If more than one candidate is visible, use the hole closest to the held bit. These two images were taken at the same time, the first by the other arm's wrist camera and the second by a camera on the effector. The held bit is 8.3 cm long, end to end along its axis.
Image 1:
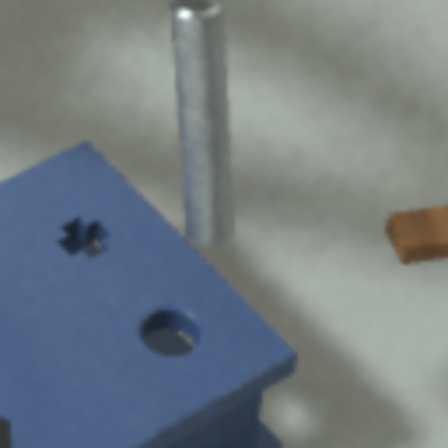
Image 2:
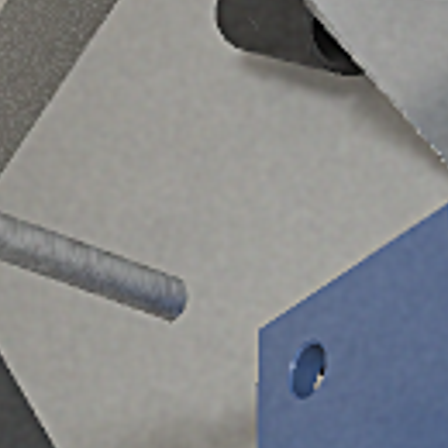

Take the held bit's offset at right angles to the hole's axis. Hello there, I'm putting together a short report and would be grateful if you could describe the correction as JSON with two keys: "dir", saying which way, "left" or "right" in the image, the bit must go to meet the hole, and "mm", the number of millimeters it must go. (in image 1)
{"dir": "left", "mm": 3.8}
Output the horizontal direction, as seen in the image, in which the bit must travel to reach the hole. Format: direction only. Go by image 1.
left
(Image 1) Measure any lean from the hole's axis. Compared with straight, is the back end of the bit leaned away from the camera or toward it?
Away from the camera
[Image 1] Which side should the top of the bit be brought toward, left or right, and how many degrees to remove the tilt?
Right, 8°
